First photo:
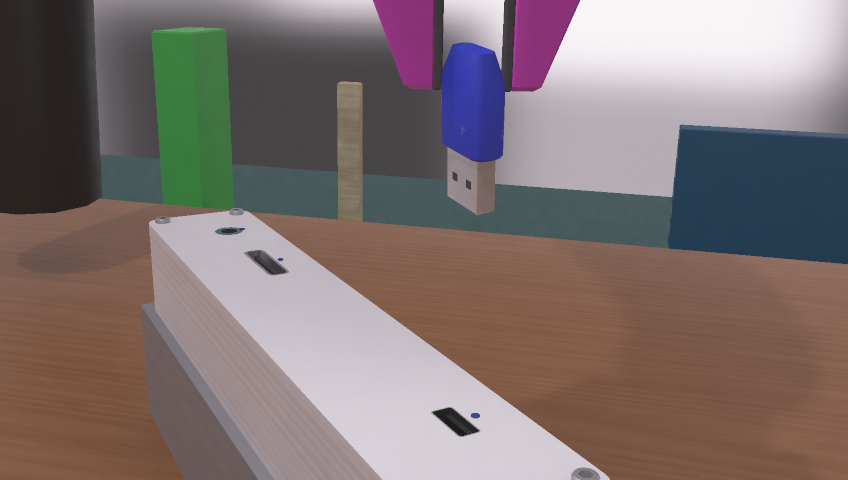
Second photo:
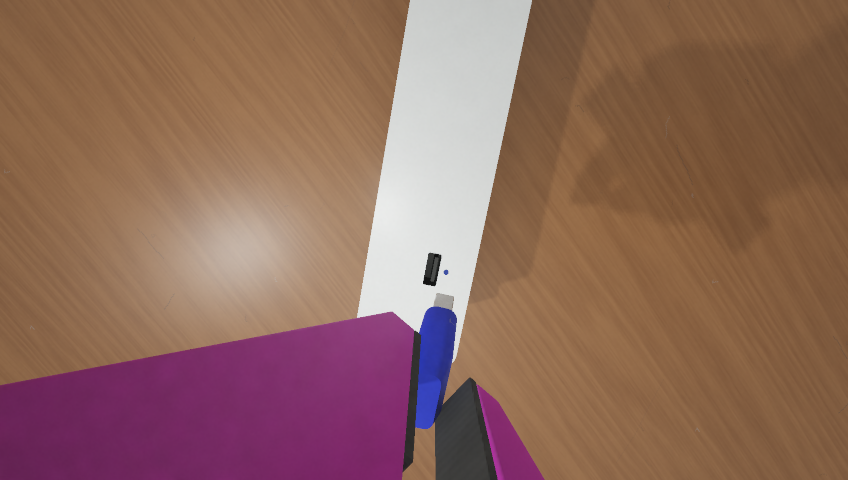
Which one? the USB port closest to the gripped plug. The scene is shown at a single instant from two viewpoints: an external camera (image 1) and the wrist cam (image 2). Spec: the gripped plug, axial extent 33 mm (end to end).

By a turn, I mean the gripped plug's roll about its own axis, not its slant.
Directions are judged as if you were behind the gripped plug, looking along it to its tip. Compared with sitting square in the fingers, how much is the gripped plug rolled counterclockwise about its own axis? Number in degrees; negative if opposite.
31
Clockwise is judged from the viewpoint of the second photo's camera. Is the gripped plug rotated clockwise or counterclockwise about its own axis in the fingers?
Counterclockwise
